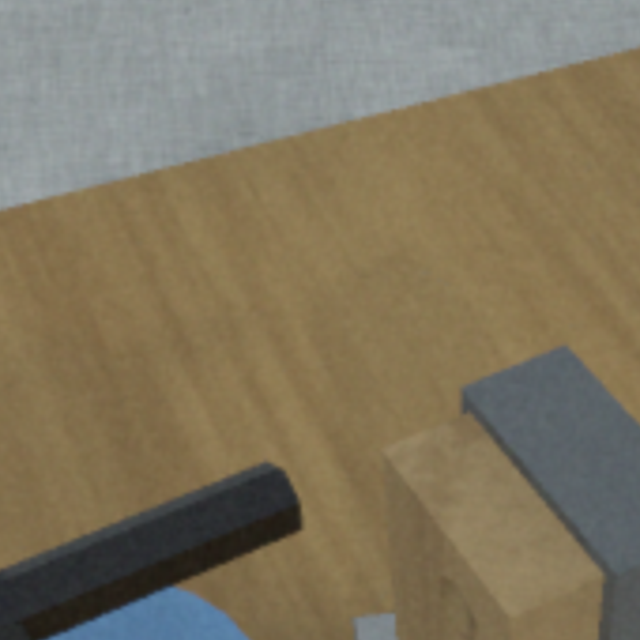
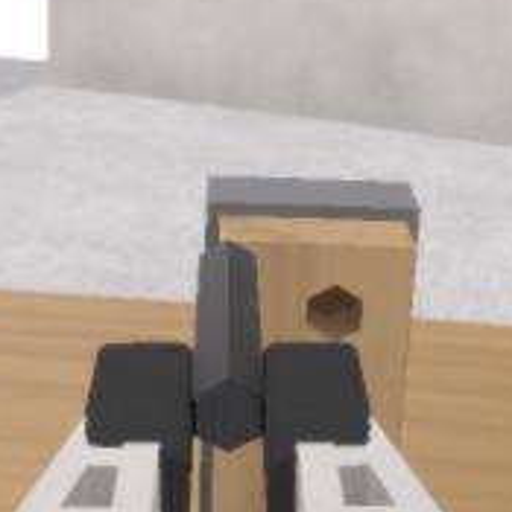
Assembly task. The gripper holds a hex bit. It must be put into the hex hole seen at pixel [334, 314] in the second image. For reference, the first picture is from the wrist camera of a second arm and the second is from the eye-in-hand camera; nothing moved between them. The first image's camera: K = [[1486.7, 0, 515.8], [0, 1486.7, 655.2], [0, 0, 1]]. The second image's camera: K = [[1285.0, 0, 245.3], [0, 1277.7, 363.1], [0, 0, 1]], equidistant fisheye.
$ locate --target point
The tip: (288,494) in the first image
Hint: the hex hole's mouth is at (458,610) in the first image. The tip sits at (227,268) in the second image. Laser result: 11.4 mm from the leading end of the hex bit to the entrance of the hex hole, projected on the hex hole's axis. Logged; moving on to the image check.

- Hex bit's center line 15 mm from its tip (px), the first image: (153,550)
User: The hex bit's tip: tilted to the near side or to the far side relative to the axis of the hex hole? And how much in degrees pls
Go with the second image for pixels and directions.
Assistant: 0°
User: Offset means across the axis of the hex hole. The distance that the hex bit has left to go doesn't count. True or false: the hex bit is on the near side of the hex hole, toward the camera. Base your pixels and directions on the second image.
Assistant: True
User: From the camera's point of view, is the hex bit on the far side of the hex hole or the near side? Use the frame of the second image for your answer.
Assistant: The near side
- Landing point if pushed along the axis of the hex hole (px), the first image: (385,453)
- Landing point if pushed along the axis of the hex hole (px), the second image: (227,239)
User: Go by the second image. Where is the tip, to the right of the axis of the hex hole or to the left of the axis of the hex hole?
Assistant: Left
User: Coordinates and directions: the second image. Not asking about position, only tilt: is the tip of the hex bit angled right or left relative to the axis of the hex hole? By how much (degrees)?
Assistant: 0°
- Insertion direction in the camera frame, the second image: [-0.01, -0.42, 0.91]
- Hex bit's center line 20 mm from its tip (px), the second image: (227,330)
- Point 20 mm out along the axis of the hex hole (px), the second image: (346,375)
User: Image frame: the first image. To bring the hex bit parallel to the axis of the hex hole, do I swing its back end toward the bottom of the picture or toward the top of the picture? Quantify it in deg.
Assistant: 0°
